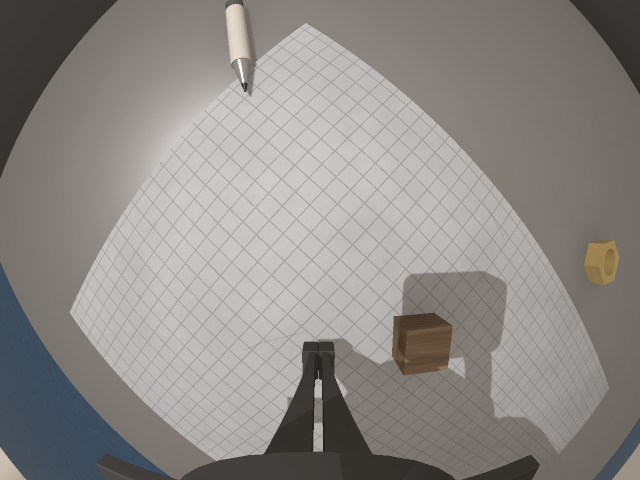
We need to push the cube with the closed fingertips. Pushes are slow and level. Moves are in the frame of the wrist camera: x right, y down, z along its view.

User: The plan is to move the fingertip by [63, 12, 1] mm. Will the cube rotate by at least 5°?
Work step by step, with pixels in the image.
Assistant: The push goes from [318, 355] to [420, 366].
In the image, it goes mostly right.
The center of mass is at [420, 342]. Projected to the push's height, it's at [425, 347].
The push's line passes below the center of mass.
Pushing right, below the center of mass, turns it counterclockwise.
Answer: Yes
